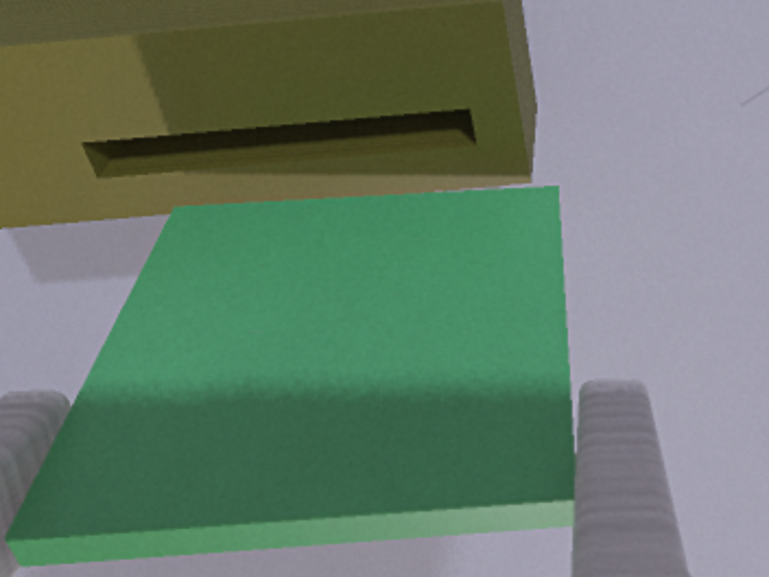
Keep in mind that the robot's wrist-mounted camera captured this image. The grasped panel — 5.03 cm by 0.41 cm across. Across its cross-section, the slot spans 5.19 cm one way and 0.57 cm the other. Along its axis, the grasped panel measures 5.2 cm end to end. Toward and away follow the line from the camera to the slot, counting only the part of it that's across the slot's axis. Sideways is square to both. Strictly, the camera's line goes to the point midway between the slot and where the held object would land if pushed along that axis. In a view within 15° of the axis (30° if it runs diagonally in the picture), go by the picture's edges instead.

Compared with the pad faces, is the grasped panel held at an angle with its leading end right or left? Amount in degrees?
Left, 4°
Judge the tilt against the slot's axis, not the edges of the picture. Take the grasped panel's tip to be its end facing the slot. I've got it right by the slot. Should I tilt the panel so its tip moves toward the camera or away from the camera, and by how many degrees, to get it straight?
Tip toward the camera, 2°
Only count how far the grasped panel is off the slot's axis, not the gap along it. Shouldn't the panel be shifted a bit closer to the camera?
Yes
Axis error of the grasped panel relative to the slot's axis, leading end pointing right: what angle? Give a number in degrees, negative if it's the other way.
-3
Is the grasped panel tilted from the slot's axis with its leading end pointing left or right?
Left
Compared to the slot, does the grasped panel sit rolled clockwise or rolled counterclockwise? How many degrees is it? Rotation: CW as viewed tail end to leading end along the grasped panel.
Clockwise, 4°
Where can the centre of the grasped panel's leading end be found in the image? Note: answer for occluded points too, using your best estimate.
(371, 207)
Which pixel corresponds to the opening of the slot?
(280, 144)
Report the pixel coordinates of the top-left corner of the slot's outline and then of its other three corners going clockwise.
(80, 142), (470, 108), (477, 145), (97, 178)
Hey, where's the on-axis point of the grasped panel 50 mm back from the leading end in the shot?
(303, 514)
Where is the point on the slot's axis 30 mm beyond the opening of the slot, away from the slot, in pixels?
(210, 287)
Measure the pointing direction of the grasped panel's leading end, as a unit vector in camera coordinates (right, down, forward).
[-0.08, -0.58, 0.81]
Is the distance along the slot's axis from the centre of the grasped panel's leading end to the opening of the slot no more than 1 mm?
No
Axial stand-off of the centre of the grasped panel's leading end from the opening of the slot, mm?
4.9 mm
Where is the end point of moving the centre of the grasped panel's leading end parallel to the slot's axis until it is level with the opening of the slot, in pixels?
(377, 187)
